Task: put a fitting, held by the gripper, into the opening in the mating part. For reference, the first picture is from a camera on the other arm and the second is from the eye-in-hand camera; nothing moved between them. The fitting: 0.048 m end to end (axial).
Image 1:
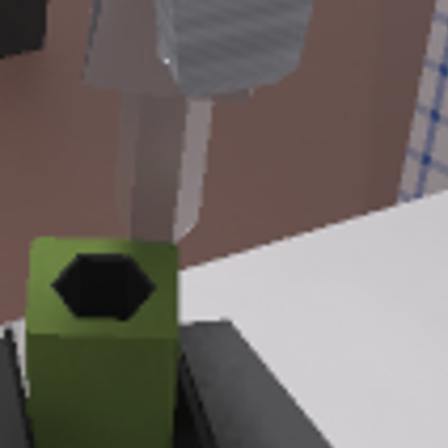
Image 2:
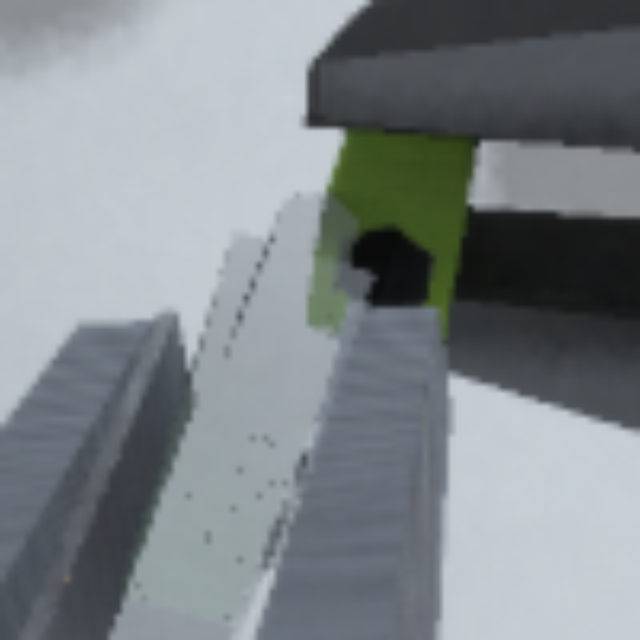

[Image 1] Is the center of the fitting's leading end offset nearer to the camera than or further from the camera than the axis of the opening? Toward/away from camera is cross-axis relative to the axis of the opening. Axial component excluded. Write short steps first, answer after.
Image 1: tip at [154, 224], opening at [103, 286]
Image 2: tip at [319, 224], opening at [384, 271]
Let g be the gap along the axis, d the offset away from image 1's camera, and s the offset to the right in image 1
s ≈ 3.3 mm
In image 1 it looks 4.5 mm out along the axis: 0.69 g + 0.73 d - 0.02 s = 4.5
In image 2 it looks -4.8 mm across the axis (right is positive): -1.0 d - 0.04 s = -4.8
Solving: g = 1.7 mm, d = 4.7 mm
So: further
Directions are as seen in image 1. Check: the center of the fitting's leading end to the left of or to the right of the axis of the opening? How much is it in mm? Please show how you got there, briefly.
Tip at [154, 224], opening at [103, 286]
Gap along the axis ≈ 1.7 mm
Pushed straight in, it lands at [153, 241]
Its miss has a component of 48.4 px to the right
Scale that way ≈ 14.56 px/mm
Offset = 48.4 / 14.56 = 3.3 mm
So: 3.3 mm right
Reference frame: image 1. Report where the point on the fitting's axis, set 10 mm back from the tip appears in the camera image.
[165, 115]
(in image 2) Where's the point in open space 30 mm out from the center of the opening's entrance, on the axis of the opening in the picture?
[320, 525]
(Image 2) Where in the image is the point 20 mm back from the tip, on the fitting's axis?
[267, 367]
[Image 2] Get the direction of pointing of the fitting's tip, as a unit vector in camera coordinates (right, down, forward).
[0.00, -0.41, 0.91]
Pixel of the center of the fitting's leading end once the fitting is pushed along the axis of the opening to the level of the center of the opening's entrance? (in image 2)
[322, 213]
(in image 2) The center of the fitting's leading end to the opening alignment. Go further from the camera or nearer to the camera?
further
